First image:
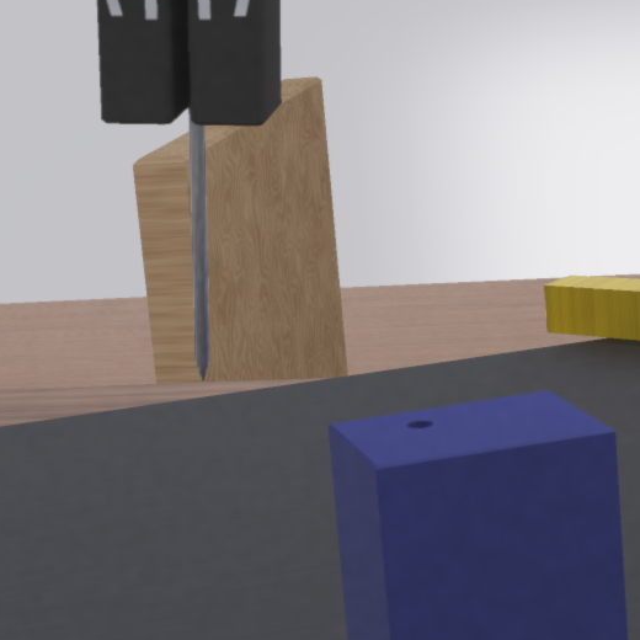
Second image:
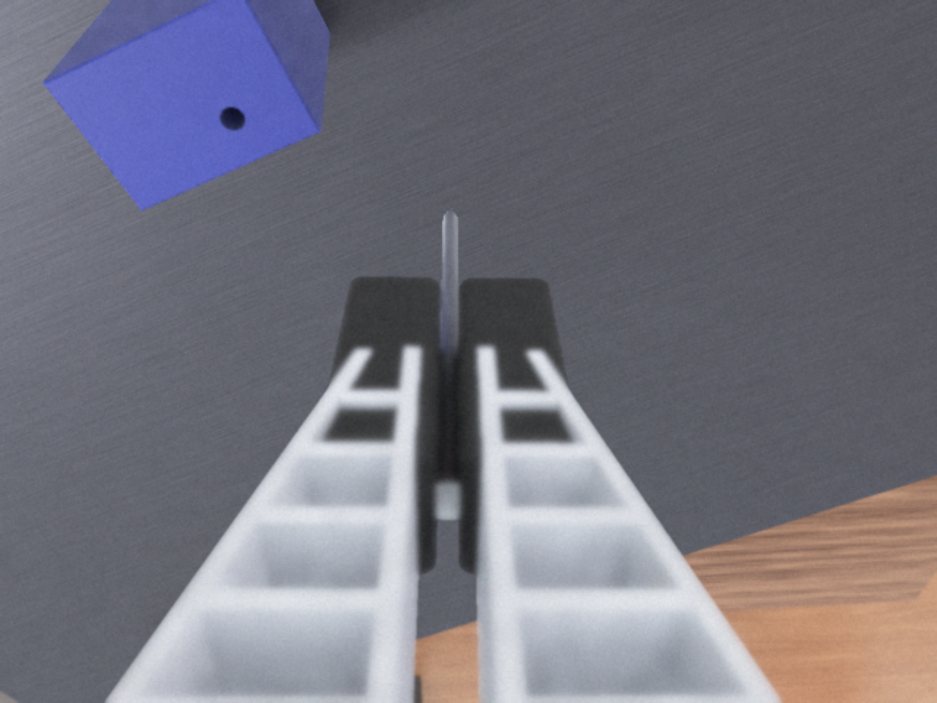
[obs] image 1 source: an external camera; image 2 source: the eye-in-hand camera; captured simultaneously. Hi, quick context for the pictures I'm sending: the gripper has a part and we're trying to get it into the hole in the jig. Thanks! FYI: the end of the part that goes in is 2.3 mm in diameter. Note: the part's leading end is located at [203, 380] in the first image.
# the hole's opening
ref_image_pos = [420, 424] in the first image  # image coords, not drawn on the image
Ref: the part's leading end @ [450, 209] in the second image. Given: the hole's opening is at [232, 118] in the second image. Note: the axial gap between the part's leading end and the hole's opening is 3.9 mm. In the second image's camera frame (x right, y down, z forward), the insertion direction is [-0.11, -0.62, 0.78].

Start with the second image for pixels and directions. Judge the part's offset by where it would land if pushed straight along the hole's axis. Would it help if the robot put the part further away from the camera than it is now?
No
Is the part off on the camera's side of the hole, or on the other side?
the other side
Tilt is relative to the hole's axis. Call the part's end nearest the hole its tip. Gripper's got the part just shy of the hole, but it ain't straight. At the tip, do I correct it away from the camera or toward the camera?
Toward
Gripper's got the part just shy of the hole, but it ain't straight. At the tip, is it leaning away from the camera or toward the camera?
Away
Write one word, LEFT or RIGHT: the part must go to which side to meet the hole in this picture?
LEFT
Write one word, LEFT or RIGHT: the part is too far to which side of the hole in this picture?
RIGHT
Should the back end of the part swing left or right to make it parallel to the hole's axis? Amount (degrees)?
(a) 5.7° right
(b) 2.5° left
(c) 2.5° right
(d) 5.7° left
a
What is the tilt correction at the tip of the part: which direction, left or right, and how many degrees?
Left, 5.7°
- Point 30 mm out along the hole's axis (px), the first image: [402, 209]
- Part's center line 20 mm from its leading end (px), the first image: [199, 249]
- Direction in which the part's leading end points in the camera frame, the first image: [0.03, 0.96, 0.29]
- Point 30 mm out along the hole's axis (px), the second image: [203, 215]
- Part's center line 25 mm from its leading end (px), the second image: [449, 286]
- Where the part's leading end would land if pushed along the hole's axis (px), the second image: [448, 198]
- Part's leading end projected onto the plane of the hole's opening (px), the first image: [205, 406]
